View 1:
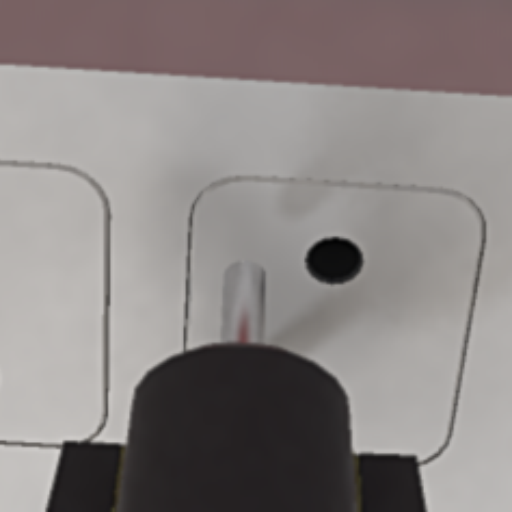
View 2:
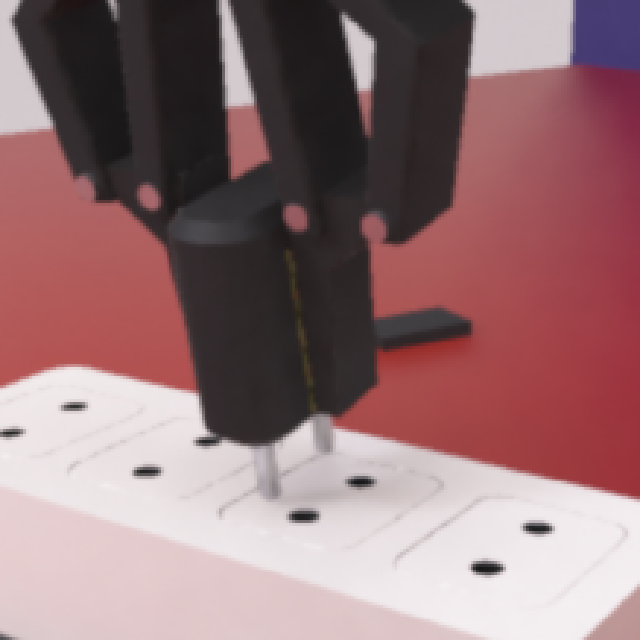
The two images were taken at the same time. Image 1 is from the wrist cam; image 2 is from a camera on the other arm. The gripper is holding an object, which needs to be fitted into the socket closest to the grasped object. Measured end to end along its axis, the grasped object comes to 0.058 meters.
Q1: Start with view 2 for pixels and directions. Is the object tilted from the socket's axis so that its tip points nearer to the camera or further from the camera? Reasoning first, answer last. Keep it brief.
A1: If it were straight, the object would be seen about 67° from end-on
It's seen about 60° from end-on
Its tail end leans 67 - 60 = 7° nearer to the camera, so its tip points further from the camera
Answer: further

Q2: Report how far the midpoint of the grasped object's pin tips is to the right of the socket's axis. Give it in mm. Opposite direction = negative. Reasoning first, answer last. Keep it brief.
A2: Tip at (298, 471), socket at (333, 498)
Gap along the axis ≈ 3.0 mm
Pushed straight in, it lands at (299, 485)
Its miss has a component of 33.6 px to the left
Scale that way ≈ 5.11 px/mm
Offset = 33.6 / 5.11 = 6.6 mm
Answer: -6.6

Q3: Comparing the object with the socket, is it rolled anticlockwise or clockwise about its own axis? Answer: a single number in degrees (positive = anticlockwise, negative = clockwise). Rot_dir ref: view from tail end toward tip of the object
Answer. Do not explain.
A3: 2

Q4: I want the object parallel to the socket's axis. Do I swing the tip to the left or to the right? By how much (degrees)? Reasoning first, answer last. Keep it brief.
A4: Tip at (298, 471)
50 mm back along its center line: (264, 229)
If it were straight, that would be at (289, 217)
The difference has a component of 24.2 px to the left
At about 5.59 px/mm, that's 24.2 / 5.59 = 4.3 mm
Its tail end leans asin(4.3 / 50) = 5° that way, so its tip points to the right
Answer: 5° left

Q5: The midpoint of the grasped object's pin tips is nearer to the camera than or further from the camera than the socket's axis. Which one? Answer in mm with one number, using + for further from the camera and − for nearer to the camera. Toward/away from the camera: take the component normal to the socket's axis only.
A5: 6.6

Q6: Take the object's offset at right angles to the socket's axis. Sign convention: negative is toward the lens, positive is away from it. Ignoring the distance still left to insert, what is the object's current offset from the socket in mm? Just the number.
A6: 6.6
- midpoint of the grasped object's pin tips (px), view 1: (242, 335)
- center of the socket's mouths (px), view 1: (326, 331)
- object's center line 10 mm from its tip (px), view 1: (240, 414)
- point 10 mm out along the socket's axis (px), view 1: (330, 398)
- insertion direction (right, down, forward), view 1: [0.02, -0.41, 0.91]
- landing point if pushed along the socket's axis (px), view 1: (243, 316)
